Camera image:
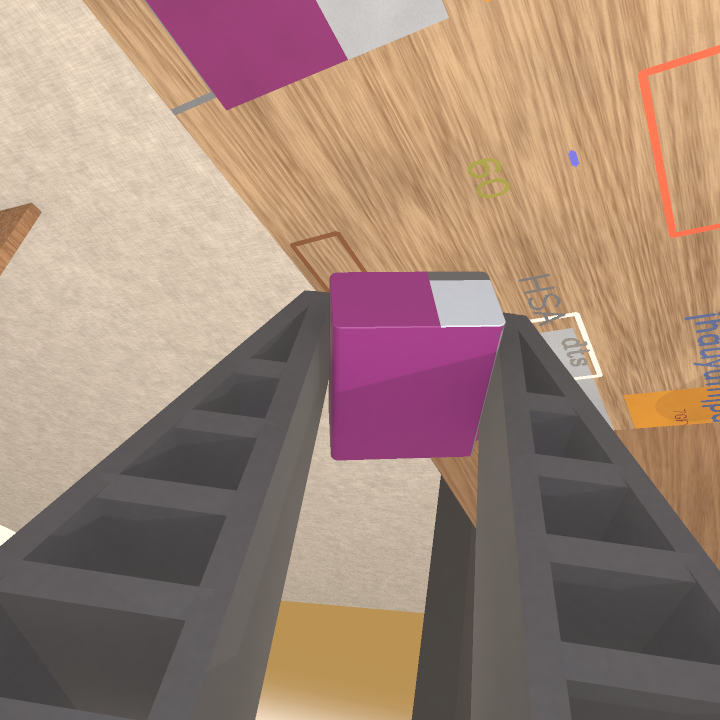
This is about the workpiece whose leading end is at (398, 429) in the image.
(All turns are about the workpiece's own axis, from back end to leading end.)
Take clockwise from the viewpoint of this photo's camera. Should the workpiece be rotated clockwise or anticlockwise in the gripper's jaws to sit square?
clockwise
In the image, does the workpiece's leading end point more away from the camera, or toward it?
away
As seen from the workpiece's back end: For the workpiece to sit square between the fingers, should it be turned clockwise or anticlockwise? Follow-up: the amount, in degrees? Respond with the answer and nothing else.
clockwise, 12°
